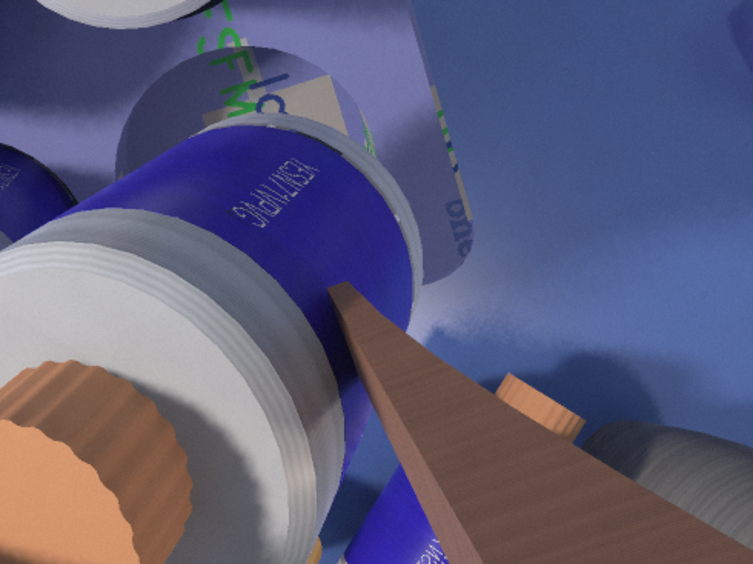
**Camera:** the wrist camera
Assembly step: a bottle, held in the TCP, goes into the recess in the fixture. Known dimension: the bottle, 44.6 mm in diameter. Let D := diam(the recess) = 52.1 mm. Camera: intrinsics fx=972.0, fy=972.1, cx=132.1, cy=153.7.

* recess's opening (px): [244, 176]
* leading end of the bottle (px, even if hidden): [278, 249]
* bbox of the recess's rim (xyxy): [115, 46, 376, 297]
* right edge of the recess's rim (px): [377, 167]
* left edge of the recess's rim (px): [115, 184]
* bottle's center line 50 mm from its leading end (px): [151, 392]

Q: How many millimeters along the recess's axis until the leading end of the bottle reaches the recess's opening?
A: Hard to tell when looking along the axis: roughly 36 to 56 mm. A side view would help.
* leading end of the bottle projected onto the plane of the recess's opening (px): [270, 179]
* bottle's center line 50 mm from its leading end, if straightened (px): [297, 403]

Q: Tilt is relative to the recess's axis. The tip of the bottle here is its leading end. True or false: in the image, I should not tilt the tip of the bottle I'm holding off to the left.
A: False

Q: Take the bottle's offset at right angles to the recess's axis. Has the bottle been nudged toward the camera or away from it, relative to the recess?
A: Away from it

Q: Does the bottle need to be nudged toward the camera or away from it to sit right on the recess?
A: Toward it
